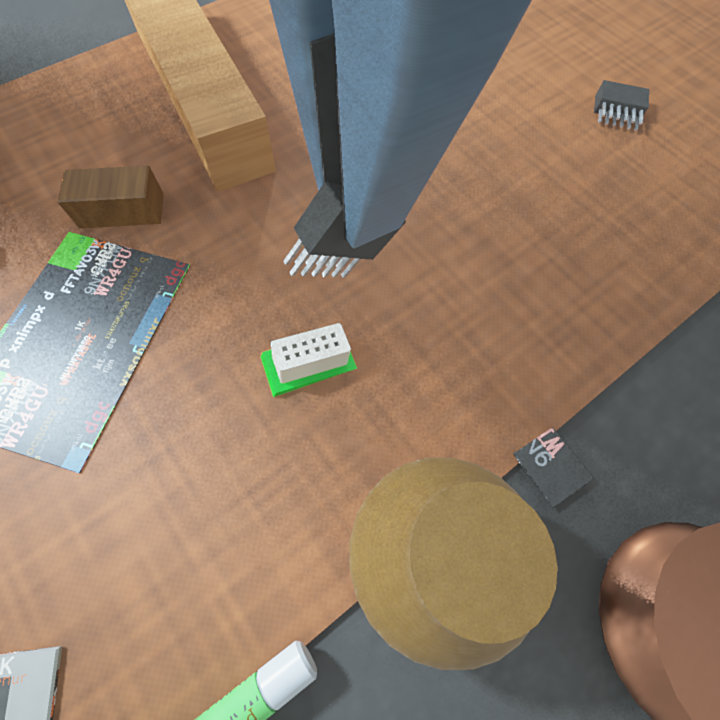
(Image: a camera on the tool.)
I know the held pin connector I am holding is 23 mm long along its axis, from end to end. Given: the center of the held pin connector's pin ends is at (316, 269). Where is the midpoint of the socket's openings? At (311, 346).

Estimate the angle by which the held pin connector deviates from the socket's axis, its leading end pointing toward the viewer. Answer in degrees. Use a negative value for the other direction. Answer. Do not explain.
15
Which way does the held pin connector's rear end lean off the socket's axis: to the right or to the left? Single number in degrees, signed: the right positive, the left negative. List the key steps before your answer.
Leading end at (316, 269)
10 mm back along its center line: (337, 242)
If it were straight, that would be at (317, 244)
The difference has a component of 20.0 px to the right
At about 4.22 px/mm, that's 20.0 / 4.22 = 4.7 mm
Its rear end leans asin(4.7 / 10) = 28° that way, so its leading end points to the left
So: 28
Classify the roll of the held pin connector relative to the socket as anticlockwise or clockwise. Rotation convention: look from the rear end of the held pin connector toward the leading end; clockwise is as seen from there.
anticlockwise
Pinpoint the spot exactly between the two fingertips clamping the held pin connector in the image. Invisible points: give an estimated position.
(360, 215)
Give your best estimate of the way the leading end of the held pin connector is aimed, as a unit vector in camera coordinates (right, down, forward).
[-0.58, 0.54, 0.61]
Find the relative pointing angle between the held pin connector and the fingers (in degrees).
40
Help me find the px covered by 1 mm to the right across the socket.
2.9
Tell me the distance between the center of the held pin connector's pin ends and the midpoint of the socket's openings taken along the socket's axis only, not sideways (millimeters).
43.4
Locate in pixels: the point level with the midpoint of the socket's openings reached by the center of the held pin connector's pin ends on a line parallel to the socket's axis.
(311, 346)
